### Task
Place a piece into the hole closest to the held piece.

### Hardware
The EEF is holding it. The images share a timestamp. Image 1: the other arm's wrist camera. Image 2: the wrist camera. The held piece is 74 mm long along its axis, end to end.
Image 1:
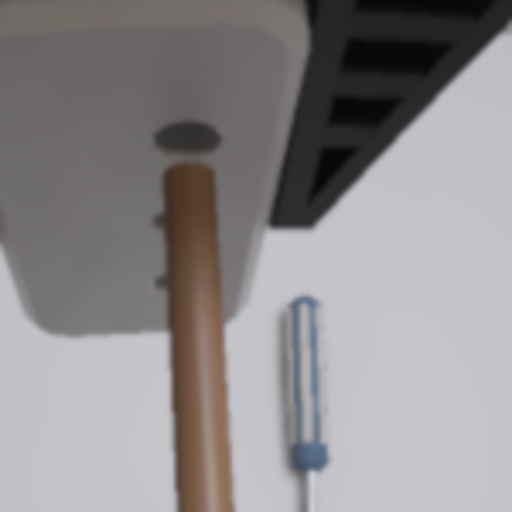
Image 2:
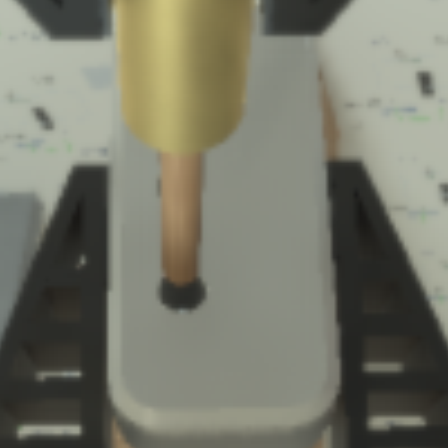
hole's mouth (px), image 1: [186, 141]
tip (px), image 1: [188, 175]
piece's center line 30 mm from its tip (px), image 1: [203, 471]
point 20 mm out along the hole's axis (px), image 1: [200, 328]
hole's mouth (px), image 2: [182, 289]
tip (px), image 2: [180, 267]
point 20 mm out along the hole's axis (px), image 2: [180, 221]
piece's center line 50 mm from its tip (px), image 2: [183, 52]
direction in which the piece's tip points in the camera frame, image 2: [-0.07, 0.31, 0.95]
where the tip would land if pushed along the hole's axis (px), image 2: [181, 275]
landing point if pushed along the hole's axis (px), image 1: [187, 153]
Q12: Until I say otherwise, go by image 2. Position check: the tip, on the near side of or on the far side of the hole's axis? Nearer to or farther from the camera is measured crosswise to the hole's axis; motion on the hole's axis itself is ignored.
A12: far side
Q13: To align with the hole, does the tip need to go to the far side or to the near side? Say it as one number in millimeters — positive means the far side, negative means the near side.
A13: -2.2
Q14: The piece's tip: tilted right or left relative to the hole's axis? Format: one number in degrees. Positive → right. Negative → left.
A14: -1
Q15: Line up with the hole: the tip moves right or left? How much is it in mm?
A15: right, 0.1 mm
